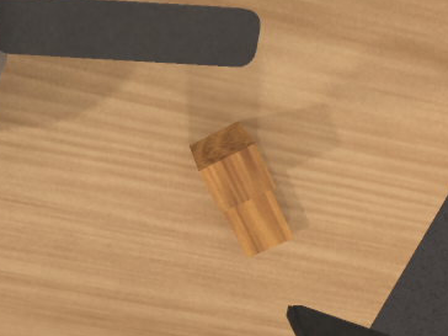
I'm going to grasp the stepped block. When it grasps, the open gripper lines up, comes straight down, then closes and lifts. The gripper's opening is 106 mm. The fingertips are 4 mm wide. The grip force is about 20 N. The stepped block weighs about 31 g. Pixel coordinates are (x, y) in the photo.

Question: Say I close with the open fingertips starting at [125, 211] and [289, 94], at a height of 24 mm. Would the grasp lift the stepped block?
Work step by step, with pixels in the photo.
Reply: Way in: clear.
The fingers overlap it by 15 mm from their tips.
Width at the pads: 29 mm
Once gripped, the pads press on it about 15° from head-on.
Weight: about 31 g
Center of mass: [238, 183], 29 mm horizontally from the middle of where it's gripped
The pads can hold that.
Answer: Yes
